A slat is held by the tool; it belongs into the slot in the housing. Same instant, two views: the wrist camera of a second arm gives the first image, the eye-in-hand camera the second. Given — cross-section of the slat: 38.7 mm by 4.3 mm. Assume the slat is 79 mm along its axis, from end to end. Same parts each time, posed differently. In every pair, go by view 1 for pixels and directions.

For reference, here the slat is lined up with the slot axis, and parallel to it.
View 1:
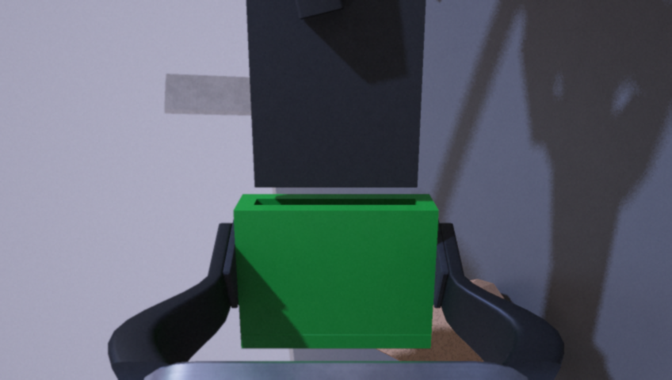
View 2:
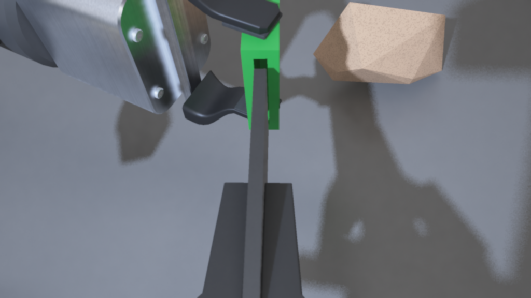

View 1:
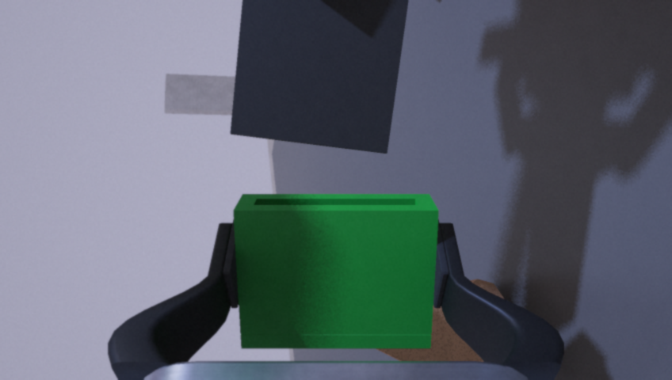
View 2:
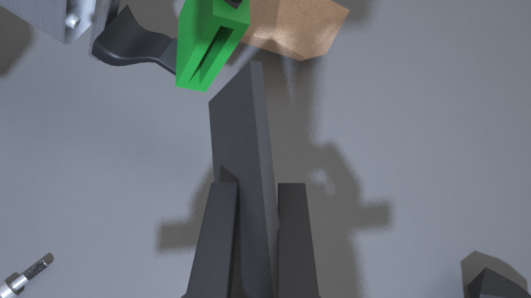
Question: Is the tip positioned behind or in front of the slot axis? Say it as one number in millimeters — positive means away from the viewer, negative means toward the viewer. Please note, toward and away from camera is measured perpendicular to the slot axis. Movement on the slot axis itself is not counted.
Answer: +7
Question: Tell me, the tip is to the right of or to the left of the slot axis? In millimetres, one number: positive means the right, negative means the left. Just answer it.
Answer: -6
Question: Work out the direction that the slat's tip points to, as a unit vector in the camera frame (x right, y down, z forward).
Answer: [-0.12, 0.98, 0.16]

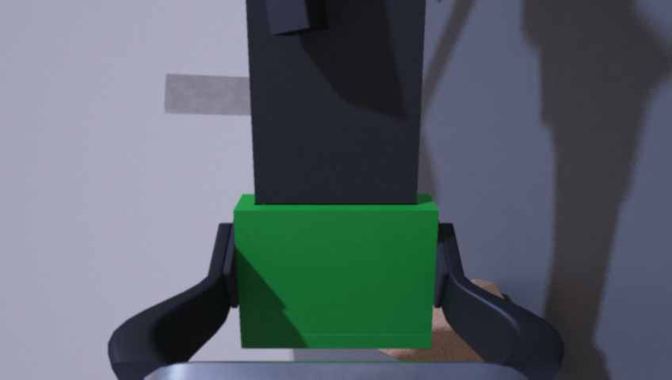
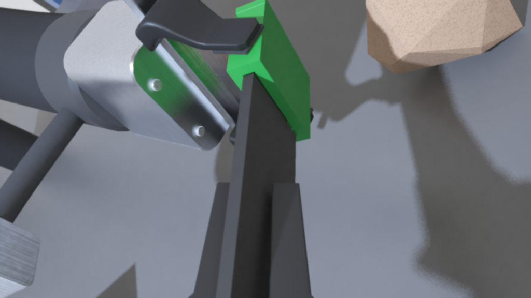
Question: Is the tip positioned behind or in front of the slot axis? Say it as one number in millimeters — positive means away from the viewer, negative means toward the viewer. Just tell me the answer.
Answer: 0
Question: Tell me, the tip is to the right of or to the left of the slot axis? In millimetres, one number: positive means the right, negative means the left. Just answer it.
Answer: 0
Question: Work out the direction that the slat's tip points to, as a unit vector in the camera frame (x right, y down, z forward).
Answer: [0.00, 0.96, 0.29]

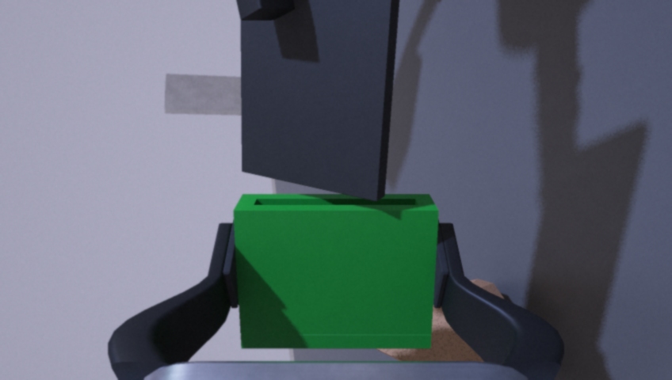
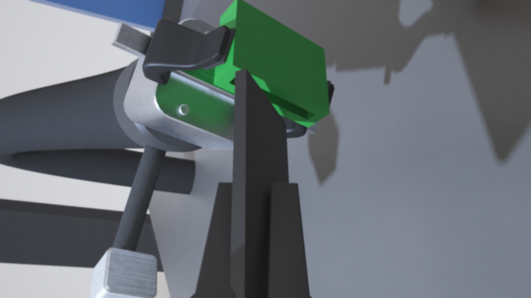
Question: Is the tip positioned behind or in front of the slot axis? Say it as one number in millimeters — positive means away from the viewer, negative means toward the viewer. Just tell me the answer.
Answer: +2
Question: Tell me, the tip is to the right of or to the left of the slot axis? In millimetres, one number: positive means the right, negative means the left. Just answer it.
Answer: -6
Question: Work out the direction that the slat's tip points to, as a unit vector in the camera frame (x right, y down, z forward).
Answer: [-0.04, 0.95, 0.30]

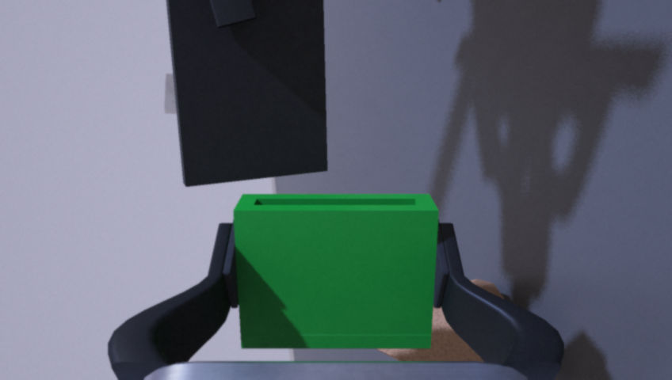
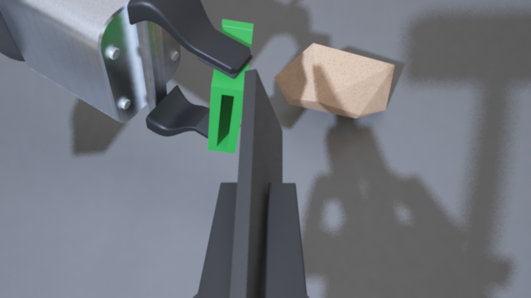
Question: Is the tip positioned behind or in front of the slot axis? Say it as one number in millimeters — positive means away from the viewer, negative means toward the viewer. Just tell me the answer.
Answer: +16
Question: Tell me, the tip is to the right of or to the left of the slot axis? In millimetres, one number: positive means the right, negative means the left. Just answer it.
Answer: -20
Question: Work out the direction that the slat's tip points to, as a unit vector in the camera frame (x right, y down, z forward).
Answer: [0.02, 0.97, 0.25]
